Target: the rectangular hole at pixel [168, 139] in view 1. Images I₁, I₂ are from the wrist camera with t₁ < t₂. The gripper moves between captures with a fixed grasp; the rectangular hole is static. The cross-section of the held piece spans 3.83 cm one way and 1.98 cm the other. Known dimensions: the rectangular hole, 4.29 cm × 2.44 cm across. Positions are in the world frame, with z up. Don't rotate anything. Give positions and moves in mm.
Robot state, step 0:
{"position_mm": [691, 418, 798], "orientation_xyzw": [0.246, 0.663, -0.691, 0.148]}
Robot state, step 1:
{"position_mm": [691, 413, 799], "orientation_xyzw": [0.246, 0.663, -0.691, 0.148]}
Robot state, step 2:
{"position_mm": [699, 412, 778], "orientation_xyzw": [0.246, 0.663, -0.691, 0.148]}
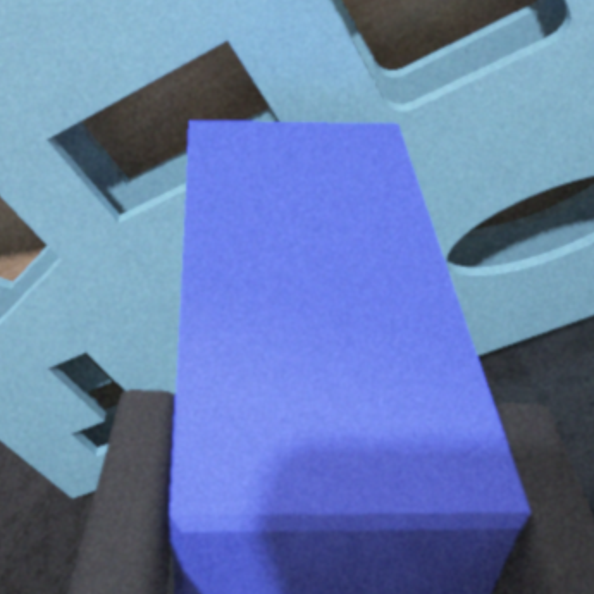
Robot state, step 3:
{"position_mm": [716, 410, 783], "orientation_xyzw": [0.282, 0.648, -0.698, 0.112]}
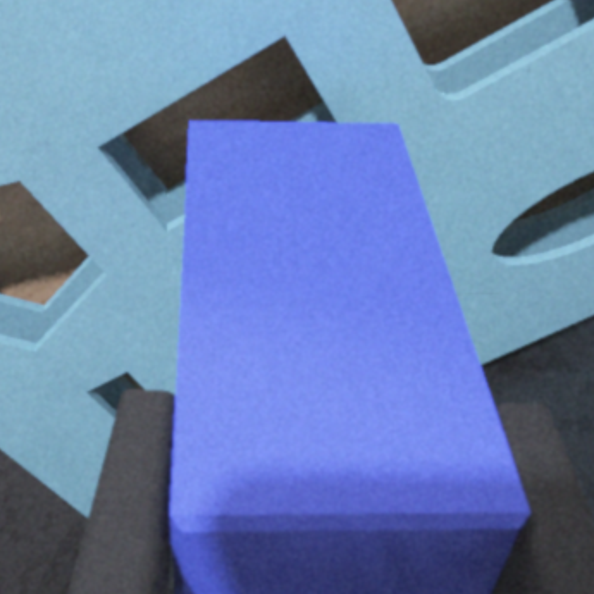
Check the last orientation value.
[0.282, 0.648, -0.698, 0.112]
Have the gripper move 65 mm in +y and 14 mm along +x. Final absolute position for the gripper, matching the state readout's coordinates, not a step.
[730, 475, 783]
